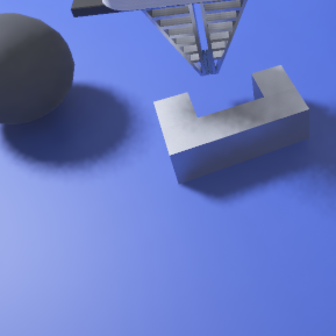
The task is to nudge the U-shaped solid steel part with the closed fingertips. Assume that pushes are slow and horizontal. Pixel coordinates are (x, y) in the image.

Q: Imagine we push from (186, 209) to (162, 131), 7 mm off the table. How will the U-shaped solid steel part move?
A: It slides, and turns clockwise by about 40° (seen from above).
